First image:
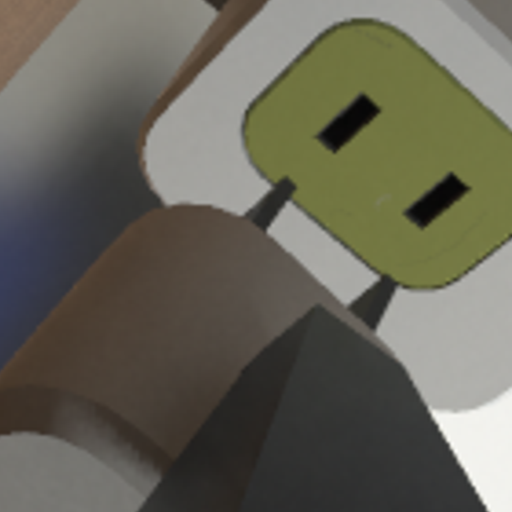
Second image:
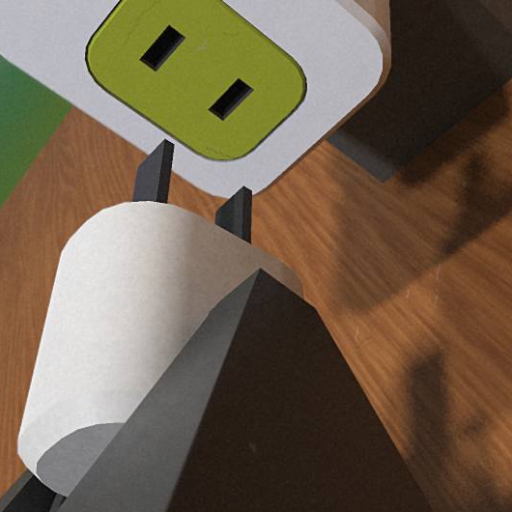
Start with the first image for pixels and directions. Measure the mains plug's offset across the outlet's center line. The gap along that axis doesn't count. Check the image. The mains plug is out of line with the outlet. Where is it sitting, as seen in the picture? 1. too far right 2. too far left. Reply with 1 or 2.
2
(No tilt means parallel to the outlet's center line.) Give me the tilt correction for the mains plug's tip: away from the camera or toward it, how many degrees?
Toward the camera, 3°
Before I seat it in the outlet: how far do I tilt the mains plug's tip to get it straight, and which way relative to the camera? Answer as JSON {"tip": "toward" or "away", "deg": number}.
{"tip": "toward", "deg": 3}
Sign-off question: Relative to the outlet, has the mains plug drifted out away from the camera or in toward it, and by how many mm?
In toward the camera, 2 mm
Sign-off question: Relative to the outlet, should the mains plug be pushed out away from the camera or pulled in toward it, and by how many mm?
Out away from the camera, 2 mm
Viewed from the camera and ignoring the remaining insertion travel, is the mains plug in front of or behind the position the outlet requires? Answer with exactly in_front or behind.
in_front
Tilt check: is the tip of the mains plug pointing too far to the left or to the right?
right
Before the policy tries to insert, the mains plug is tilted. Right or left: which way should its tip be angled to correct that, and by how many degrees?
Left, 6 degrees
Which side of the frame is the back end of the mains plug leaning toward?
Left
